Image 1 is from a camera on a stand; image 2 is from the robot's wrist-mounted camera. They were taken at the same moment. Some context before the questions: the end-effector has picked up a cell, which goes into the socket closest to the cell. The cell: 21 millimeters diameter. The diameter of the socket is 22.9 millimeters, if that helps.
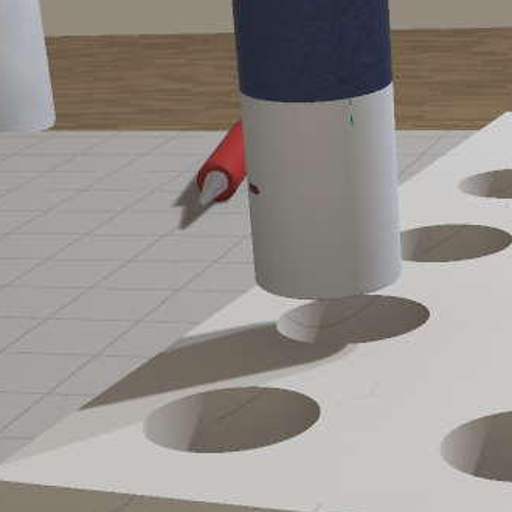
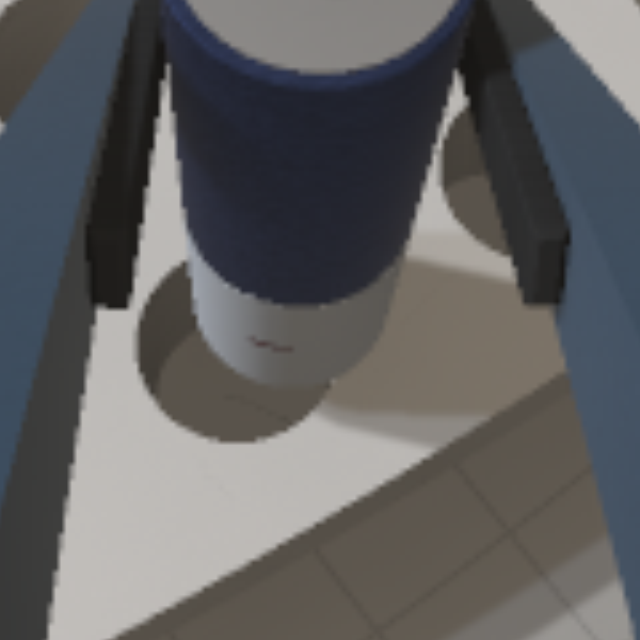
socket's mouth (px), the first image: [352, 318]
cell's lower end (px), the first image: [328, 276]
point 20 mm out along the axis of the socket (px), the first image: [342, 186]
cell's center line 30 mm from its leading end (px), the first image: [314, 68]
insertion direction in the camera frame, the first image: [0.06, 0.93, 0.36]
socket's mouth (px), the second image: [237, 343]
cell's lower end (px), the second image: [291, 294]
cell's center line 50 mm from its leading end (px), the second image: [308, 83]
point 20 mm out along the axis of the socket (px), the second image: [234, 293]
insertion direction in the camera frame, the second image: [0.00, 0.47, 0.88]
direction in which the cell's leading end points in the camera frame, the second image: [-0.01, 0.50, 0.86]
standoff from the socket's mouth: 8.5 mm
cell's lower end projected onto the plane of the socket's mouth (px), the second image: [290, 315]
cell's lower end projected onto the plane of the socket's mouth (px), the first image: [333, 333]
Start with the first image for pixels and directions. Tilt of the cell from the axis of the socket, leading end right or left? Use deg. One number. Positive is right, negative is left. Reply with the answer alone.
-1
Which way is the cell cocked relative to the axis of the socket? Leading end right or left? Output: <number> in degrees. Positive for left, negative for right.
+1
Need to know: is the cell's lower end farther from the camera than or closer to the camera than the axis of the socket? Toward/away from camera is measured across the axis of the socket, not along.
closer
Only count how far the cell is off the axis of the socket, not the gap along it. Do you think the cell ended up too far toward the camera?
Yes
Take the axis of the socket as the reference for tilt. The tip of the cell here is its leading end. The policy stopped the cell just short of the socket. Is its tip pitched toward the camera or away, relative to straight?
Its tip is pitched away from the camera.
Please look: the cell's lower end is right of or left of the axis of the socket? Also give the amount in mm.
left, 3.0 mm
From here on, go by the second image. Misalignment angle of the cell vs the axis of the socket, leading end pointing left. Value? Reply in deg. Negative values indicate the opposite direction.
+1
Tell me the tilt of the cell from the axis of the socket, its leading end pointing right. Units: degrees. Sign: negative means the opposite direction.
-1
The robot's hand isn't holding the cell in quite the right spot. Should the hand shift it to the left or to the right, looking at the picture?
It should shift it to the left.
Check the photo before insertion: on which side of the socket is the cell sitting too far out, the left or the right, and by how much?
The right, 5.9 mm
